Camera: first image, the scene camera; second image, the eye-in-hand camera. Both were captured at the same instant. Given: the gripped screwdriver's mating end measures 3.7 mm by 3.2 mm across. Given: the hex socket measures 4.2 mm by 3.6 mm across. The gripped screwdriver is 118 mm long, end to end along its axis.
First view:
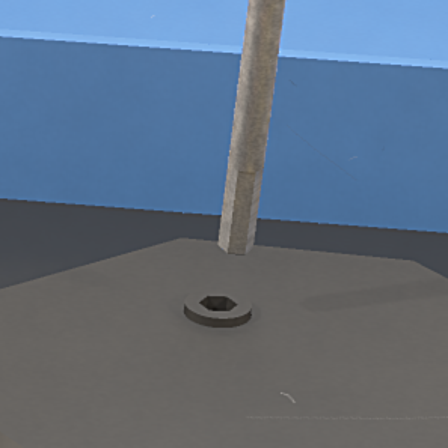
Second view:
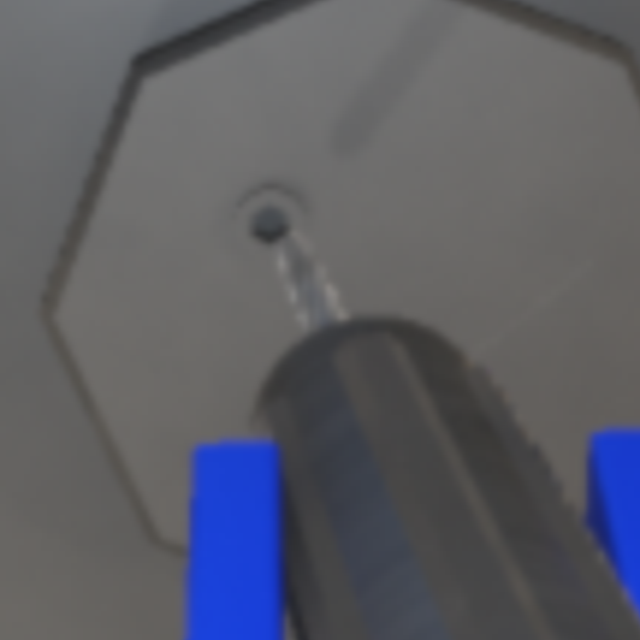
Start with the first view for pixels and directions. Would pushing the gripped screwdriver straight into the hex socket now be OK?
Not yet. Swing the gripped screwdriver's rear end 2.6° left and 4.9° farther from the camera, pivoting on its tip. Shift the gripped screwdriver 1.4 mm left and 1.5 mm farther from the camera. Then guide it straight in.
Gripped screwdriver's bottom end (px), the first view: (235, 247)
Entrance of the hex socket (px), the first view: (218, 303)
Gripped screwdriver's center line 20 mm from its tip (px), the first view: (257, 77)
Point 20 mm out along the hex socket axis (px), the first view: (230, 129)
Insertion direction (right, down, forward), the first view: [-0.03, 0.94, 0.35]
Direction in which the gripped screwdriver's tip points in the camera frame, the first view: [-0.07, 0.90, 0.43]
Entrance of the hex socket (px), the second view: (270, 224)
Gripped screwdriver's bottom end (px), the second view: (292, 248)
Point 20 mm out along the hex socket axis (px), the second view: (276, 270)
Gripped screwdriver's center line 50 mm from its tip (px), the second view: (368, 426)
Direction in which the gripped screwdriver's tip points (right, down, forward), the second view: [-0.12, -0.21, 0.97]
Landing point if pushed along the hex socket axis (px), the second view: (289, 232)
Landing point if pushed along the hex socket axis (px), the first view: (230, 311)
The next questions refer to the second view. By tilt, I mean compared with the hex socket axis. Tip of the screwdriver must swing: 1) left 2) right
2
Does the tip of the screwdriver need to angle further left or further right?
Further right
